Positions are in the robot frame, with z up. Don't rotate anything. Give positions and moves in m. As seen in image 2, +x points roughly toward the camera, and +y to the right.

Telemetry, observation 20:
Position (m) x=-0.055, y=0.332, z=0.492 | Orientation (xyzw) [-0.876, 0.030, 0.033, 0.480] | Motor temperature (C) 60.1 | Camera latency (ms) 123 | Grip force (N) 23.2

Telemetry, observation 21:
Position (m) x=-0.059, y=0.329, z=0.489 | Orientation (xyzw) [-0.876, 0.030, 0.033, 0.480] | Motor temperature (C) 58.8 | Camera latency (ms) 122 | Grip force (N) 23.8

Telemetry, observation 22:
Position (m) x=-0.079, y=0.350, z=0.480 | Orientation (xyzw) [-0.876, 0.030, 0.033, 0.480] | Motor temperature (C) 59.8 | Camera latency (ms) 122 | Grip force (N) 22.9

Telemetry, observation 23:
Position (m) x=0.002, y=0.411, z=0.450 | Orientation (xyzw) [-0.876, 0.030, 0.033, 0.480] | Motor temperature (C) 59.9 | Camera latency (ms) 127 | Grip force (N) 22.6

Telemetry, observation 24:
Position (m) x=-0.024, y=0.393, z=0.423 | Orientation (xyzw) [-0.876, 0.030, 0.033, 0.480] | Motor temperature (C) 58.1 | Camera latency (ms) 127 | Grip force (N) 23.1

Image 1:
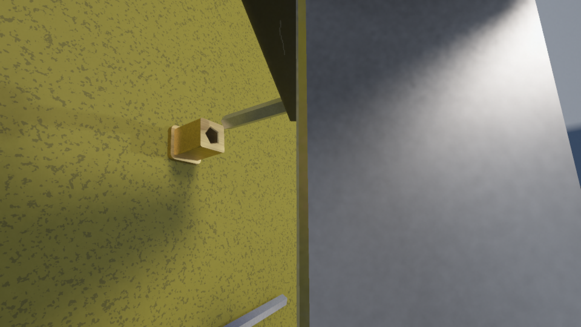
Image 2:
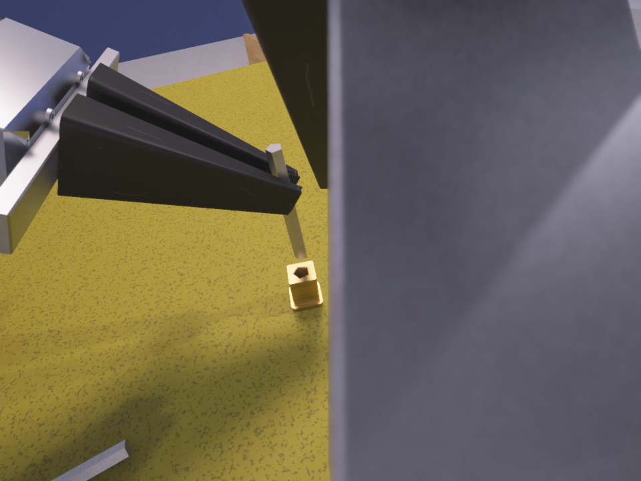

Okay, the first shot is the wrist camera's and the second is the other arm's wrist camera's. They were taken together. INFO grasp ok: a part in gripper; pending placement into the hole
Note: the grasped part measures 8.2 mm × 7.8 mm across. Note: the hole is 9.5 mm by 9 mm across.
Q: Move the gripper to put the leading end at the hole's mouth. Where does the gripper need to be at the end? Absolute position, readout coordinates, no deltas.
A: x=-0.018, y=0.391, z=0.414

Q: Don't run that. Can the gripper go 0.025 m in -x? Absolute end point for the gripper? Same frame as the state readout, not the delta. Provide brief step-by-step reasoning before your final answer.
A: Now at x=-0.024, y=0.393, z=0.423
Move by x=-0.025, y=0.000, z=0.000
x: -0.024 - 0.025 = -0.049
y: 0.393 + 0.000 = 0.393
z: 0.423 + 0.000 = 0.423
So: x=-0.049, y=0.393, z=0.423

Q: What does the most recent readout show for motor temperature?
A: 58.1 C
